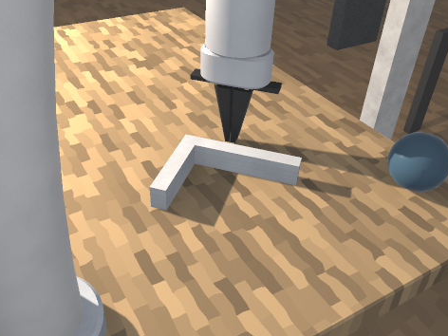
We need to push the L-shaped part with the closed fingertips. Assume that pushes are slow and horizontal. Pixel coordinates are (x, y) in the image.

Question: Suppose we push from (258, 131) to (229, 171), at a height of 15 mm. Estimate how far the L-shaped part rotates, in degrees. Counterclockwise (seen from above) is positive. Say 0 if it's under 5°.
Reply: -20
